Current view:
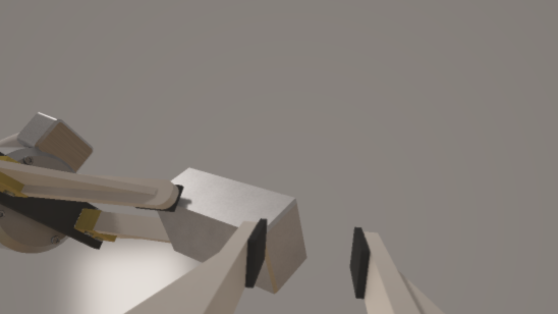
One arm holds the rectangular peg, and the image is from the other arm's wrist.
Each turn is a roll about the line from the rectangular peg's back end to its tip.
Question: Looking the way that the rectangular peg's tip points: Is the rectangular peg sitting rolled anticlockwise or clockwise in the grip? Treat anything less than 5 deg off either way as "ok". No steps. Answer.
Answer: anticlockwise
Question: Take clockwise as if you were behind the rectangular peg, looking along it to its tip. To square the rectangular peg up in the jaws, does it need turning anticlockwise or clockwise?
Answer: clockwise
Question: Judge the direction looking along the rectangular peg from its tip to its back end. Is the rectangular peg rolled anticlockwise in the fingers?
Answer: no
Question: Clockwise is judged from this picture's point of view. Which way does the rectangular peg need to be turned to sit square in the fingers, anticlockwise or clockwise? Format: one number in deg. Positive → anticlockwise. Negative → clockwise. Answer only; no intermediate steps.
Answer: 27.6
